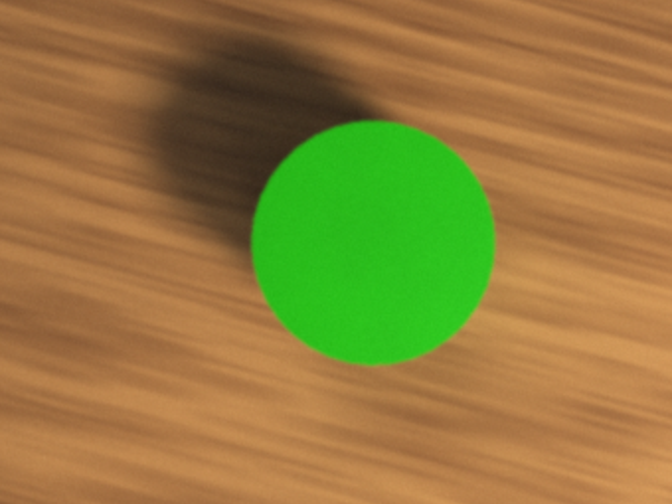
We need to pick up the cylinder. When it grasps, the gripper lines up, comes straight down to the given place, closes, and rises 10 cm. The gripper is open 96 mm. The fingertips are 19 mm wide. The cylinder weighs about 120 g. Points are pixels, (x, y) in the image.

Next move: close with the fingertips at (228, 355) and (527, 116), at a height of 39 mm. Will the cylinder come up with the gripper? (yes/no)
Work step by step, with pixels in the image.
Way in: clear.
The fingers overlap it by 9 mm from their tips.
Width at the pads: 58 mm
Once gripped, the pads press on it head-on.
Weight: about 120 g
Center of mass: (376, 241), 1 mm horizontally from the middle of where it's gripped
The pads can hold that.
Answer: yes
